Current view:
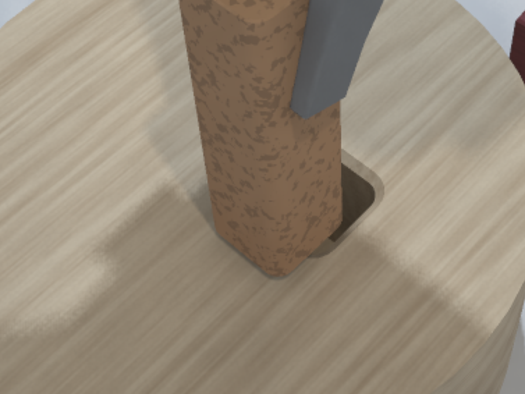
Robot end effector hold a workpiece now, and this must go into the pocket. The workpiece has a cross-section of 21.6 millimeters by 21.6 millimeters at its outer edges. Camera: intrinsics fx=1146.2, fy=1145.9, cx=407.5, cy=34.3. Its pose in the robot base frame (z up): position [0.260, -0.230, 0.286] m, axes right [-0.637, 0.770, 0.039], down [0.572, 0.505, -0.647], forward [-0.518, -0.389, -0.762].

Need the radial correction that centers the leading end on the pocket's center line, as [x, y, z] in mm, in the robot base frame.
[-10.9, -0.6, 0.0]

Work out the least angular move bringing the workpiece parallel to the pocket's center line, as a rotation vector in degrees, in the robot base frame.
[-1, 2, 0]

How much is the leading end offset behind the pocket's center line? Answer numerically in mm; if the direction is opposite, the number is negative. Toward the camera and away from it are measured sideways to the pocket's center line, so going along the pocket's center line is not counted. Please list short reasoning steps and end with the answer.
Leading end at (278,222), pocket at (310,193)
Gap along the axis ≈ 1.9 mm
Pushed straight in, it lands at (279,226)
Its miss has a component of 30.9 px toward the viewer
Scale that way ≈ 3.88 px/mm
Offset = 30.9 / 3.88 = 8.0 mm
Answer: -8.0

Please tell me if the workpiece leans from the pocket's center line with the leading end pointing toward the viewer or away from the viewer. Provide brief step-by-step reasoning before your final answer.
If it were straight, the workpiece would be seen about 31° from end-on
It's seen about 33° from end-on
Its upper end leans 33 - 31 = 2° away from the viewer, so its leading end points toward the viewer
Answer: Toward

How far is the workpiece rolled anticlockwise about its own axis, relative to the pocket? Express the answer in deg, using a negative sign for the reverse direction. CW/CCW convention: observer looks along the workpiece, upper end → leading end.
-1

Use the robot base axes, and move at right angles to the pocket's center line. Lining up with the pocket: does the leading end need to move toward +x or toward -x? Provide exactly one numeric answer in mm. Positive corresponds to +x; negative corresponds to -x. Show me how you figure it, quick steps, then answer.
Move to the right ≈ 7.5 mm, along [-0.73, 0.69, 0.00]
Move away from the viewer ≈ 8.0 mm, along [-0.69, -0.73, 0.00]
x: 7.5 × -0.73 + 8.0 × -0.69 = -11.0 mm
Answer: -11.0
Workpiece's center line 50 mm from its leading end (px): (266,72)
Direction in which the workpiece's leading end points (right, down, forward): [-0.04, 0.67, 0.74]
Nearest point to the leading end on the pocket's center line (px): (310,188)
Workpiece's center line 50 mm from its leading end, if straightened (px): (265,80)
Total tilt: 2°
